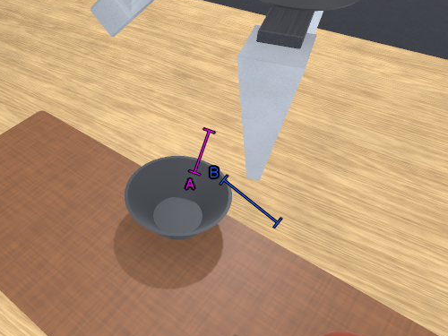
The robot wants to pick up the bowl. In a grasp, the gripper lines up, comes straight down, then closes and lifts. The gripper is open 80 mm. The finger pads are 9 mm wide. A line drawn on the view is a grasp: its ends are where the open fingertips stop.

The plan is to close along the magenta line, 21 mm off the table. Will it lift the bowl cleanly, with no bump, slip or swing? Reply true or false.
false
